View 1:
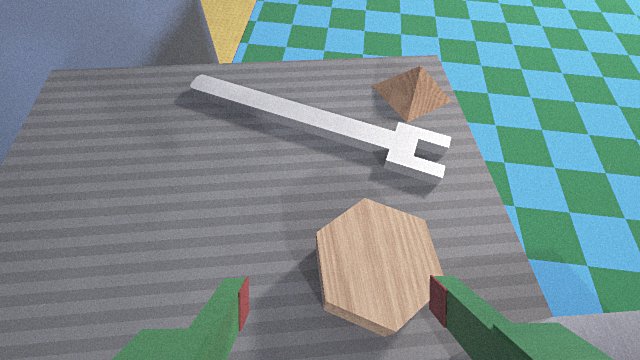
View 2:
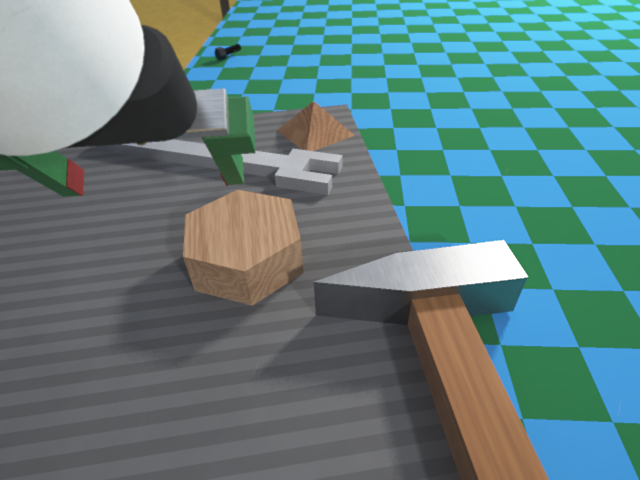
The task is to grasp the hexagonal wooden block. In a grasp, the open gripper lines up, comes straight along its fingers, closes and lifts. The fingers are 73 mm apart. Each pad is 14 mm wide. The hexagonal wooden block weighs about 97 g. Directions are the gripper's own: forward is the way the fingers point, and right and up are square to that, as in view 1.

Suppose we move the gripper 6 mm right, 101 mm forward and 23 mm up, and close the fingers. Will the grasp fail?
Yes

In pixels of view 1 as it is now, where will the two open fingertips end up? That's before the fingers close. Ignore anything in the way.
(284, 202) and (385, 201)

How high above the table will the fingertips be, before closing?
28 mm
